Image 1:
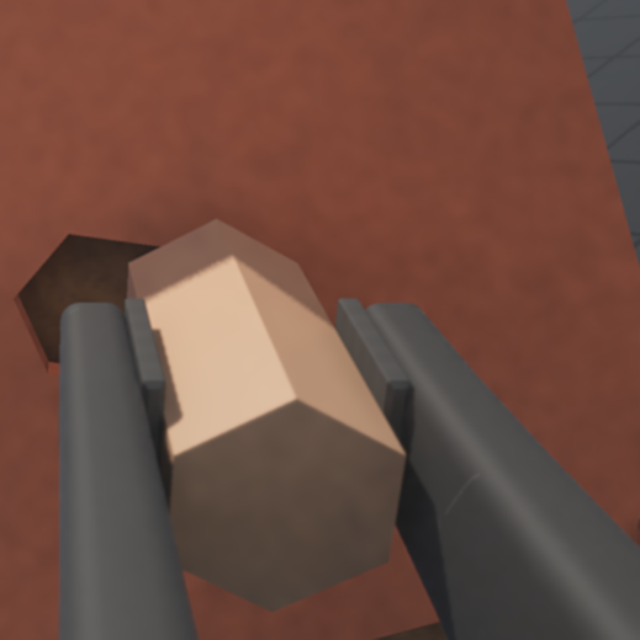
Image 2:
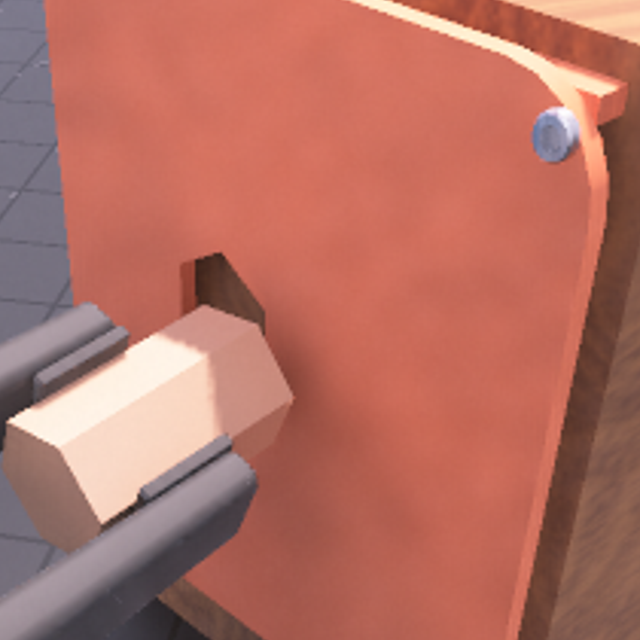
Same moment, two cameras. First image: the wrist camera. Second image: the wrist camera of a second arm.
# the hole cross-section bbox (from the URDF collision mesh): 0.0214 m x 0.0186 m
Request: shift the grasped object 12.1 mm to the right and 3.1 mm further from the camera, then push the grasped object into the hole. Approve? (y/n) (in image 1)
No. That move goes the wrong way. Tilt the grasped object's tail end 4° to the left and 3° nearer to the camera, pivoting on its tip. Turn it 23° anticlockwise, as seen from its tail end. Move the grasped object 12.1 mm to the left and 3.1 mm further from the camera. Then guide it straight in.
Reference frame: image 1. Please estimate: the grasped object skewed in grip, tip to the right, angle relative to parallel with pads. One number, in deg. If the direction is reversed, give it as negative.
0
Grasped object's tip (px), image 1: [209, 306]
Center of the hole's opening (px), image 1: [102, 311]
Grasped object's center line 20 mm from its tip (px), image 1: [247, 410]
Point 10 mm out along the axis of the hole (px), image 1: [103, 352]
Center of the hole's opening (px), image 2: [221, 320]
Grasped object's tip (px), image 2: [239, 375]
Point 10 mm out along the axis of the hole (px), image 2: [168, 345]
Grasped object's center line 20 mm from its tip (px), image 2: [131, 443]
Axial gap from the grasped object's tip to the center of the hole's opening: 7.6 mm
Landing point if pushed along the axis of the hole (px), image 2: [279, 355]
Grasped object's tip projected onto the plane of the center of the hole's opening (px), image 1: [203, 277]
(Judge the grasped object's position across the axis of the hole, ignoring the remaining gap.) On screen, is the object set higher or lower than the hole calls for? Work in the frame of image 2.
lower
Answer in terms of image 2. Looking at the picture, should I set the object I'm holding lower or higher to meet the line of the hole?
higher
